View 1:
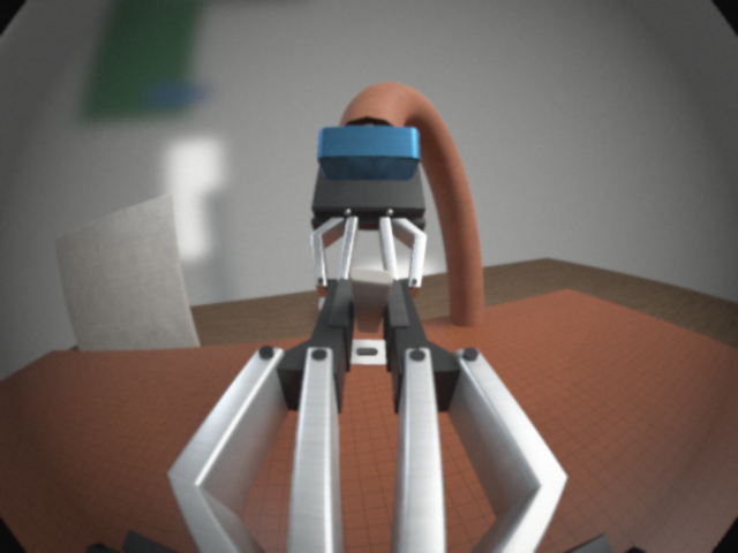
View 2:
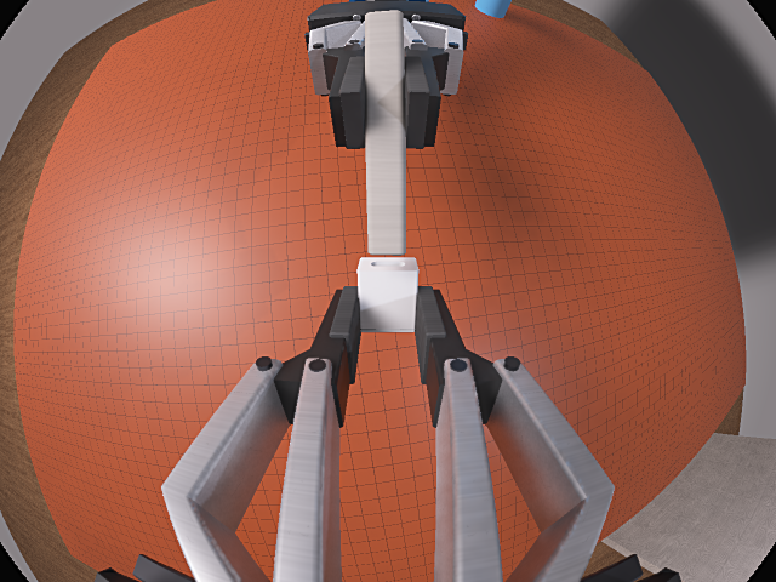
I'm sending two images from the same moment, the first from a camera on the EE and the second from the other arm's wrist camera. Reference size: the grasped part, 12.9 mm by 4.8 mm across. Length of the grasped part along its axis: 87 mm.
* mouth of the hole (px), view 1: (366, 351)
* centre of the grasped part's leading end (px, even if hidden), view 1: (367, 329)
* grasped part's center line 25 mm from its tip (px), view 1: (368, 320)
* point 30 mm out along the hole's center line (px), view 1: (366, 342)
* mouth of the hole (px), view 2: (388, 263)
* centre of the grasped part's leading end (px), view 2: (387, 254)
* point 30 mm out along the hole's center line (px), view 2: (388, 186)
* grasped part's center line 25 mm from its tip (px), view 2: (386, 179)
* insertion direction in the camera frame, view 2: [0.00, 0.90, 0.44]
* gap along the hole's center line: 8.1 mm
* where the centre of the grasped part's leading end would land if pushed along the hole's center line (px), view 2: (387, 276)
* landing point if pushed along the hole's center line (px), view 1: (367, 332)
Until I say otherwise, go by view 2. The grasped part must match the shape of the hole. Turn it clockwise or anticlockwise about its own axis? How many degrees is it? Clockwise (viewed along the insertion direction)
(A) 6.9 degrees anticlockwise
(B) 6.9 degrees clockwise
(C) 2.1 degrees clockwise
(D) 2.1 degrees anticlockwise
A
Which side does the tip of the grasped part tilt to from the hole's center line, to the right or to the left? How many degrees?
right, 0.7 degrees
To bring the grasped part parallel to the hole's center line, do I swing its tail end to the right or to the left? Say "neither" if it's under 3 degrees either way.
neither
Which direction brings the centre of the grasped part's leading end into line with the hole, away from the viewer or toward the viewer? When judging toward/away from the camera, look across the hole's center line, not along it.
away
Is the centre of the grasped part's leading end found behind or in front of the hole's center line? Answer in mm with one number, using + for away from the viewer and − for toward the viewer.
-12.3
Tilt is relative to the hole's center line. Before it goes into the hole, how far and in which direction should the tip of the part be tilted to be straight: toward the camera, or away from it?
4.2° away from the camera
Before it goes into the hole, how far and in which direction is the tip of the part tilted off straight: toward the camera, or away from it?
4.2° toward the camera
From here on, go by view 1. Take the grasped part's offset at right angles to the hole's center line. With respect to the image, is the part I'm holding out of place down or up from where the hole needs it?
up
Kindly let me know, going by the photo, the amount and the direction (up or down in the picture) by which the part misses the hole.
Up, 12.3 mm
